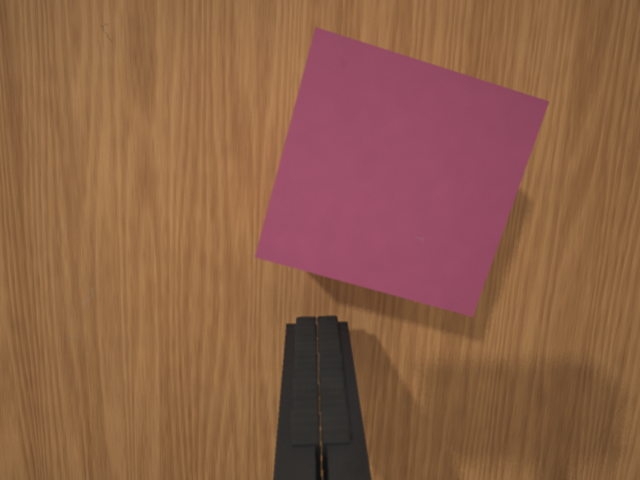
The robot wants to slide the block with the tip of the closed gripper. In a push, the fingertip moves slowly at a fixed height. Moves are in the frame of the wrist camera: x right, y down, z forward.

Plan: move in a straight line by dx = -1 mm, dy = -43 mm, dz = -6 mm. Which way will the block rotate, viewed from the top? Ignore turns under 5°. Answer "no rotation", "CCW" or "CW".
CW

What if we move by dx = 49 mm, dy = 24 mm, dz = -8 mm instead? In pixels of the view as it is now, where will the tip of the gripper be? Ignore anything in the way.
[462, 423]
